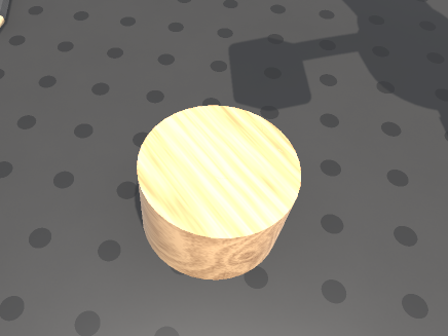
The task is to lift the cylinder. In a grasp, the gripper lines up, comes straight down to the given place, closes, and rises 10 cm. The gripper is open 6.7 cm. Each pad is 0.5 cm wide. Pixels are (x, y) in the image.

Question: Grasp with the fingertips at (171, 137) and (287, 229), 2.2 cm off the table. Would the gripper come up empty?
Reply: No.
